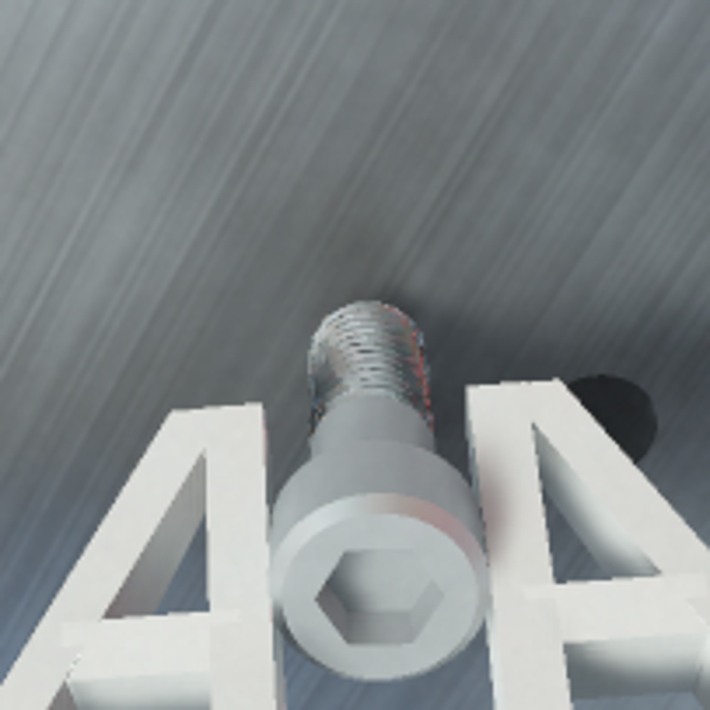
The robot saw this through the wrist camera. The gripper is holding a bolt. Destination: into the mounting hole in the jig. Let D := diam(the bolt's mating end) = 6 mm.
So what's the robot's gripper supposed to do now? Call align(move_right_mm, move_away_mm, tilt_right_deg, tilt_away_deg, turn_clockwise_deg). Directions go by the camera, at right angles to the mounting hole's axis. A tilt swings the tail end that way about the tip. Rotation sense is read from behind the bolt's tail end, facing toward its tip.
align(11.0, 7.9, 1, 2, 0)
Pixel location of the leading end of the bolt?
x=367, y=351
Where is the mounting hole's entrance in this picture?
x=597, y=427
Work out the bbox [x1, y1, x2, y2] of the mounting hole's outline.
[537, 375, 657, 478]
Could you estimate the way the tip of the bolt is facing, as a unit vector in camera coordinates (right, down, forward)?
[0.01, -0.45, 0.89]
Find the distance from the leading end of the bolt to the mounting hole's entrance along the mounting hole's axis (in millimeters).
2
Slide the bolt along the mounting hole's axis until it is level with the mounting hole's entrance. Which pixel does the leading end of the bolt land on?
x=366, y=337
